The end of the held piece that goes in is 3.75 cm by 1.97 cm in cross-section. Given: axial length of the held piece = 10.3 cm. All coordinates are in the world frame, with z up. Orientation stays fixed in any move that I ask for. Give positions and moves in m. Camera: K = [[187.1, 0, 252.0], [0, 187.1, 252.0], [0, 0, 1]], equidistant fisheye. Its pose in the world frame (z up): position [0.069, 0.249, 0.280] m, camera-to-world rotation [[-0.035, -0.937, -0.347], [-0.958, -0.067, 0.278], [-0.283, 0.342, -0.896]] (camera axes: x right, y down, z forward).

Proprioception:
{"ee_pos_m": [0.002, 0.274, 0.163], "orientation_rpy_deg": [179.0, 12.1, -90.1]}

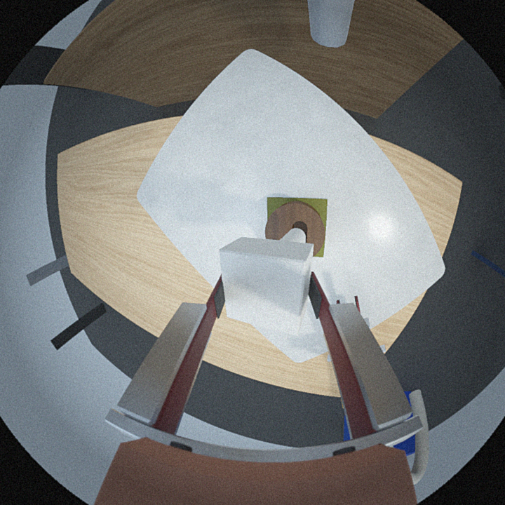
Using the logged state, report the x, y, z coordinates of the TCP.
[0.002, 0.274, 0.163]
